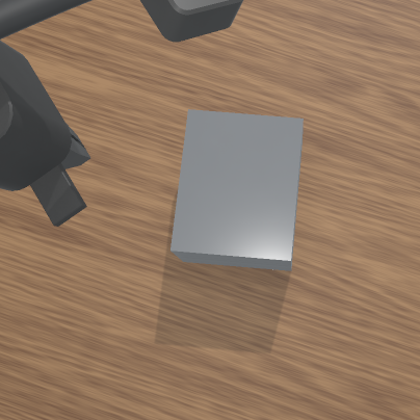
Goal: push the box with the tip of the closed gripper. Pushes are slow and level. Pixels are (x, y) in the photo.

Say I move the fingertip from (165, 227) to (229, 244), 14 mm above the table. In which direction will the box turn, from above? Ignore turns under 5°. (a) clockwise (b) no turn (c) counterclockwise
c
